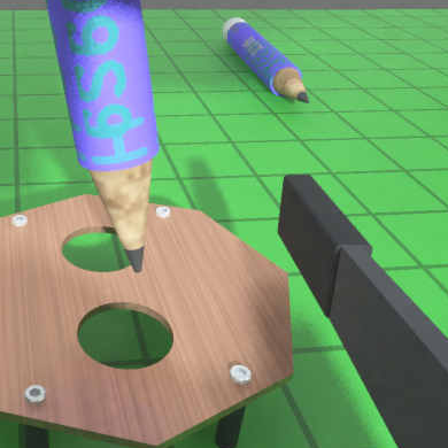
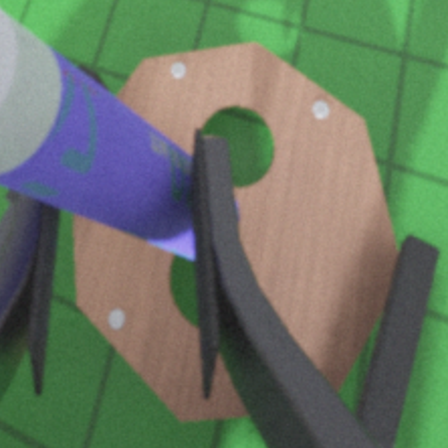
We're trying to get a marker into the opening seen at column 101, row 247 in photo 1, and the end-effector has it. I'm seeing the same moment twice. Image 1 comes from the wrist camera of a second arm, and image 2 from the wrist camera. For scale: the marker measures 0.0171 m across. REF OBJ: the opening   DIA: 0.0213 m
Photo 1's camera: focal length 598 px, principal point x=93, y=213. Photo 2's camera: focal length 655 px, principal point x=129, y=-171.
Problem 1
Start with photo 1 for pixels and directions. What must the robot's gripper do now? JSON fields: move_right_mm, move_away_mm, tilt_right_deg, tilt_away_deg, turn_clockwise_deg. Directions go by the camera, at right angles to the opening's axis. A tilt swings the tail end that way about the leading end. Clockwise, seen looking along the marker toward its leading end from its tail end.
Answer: {"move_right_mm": -9.4, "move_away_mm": 19.1, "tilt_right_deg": 11, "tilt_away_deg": -2, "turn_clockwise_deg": 0}
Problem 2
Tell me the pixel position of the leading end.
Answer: x=137, y=270
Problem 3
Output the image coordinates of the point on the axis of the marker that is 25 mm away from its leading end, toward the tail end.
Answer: x=121, y=174
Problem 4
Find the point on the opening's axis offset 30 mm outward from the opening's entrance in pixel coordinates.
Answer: x=105, y=145
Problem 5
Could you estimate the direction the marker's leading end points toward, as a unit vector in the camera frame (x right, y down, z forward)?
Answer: [0.17, 0.86, 0.48]
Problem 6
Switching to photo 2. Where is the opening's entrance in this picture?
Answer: x=236, y=145
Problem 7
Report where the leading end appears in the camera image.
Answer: x=235, y=234
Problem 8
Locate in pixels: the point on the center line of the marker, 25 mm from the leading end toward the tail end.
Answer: x=208, y=218
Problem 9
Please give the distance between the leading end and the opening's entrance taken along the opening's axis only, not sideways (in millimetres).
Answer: 7.6
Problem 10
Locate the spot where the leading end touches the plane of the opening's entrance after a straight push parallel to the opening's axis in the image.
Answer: x=238, y=234
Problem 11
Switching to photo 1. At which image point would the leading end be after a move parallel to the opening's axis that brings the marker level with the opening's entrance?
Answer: x=135, y=296
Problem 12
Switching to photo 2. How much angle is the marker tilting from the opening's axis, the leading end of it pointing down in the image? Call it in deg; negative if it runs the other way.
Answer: 7
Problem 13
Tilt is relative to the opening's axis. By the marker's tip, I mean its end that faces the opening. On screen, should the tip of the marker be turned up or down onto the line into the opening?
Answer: up
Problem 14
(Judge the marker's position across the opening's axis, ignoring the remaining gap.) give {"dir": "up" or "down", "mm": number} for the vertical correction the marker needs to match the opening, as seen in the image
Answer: {"dir": "up", "mm": 21.3}
